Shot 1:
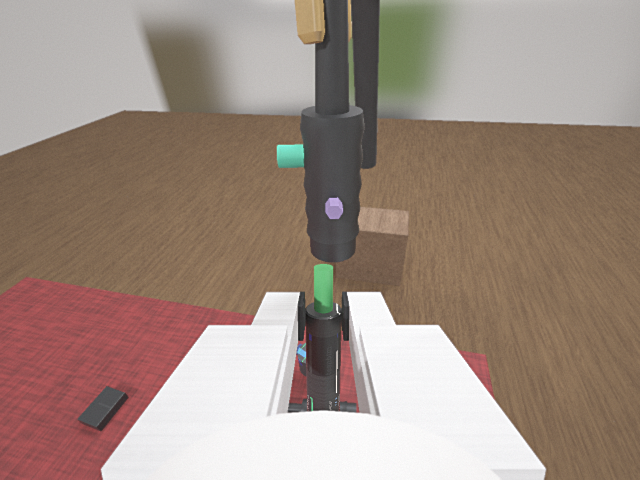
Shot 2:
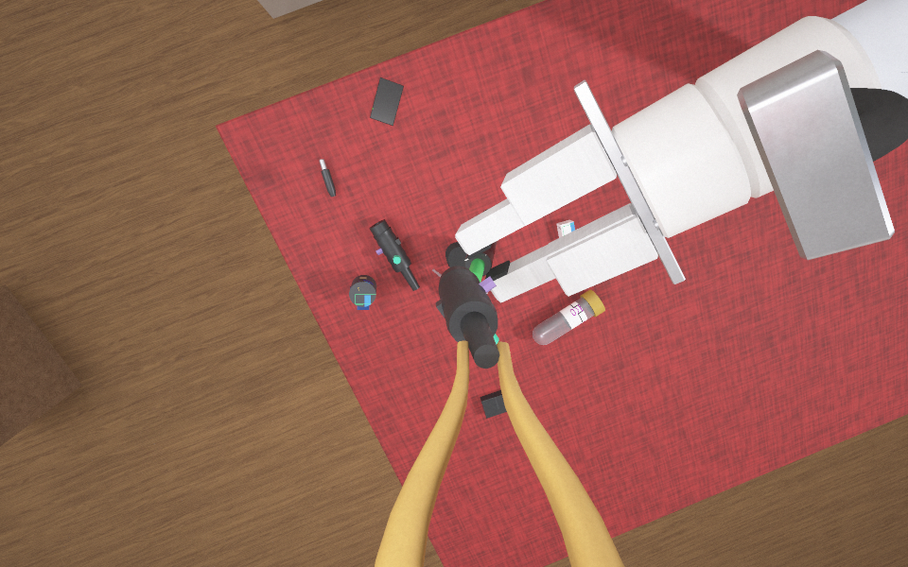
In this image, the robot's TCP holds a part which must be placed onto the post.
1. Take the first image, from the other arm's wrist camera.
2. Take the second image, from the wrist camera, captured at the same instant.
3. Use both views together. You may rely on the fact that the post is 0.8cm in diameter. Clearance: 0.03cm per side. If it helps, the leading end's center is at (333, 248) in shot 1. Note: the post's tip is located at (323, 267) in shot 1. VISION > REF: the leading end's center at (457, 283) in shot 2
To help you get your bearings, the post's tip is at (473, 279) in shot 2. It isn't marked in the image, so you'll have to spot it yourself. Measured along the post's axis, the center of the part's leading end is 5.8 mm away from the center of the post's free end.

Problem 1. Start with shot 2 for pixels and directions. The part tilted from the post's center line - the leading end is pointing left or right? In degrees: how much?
left, 13 degrees
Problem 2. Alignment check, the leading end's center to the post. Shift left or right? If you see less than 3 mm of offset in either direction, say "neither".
right
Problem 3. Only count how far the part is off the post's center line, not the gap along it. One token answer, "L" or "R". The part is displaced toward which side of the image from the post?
L
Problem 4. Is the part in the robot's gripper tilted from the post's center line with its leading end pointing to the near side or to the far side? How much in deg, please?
far side, 13 degrees
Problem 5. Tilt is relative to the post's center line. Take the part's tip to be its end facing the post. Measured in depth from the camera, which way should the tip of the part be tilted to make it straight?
Toward the camera
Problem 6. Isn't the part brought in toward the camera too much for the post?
No
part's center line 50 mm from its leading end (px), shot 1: (332, 129)
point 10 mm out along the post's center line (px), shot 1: (323, 244)
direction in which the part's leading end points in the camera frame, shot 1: [0.02, 0.81, 0.58]
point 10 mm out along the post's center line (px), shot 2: (471, 287)
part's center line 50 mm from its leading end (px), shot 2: (471, 319)
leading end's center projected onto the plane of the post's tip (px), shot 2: (459, 278)
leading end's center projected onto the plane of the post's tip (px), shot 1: (332, 261)
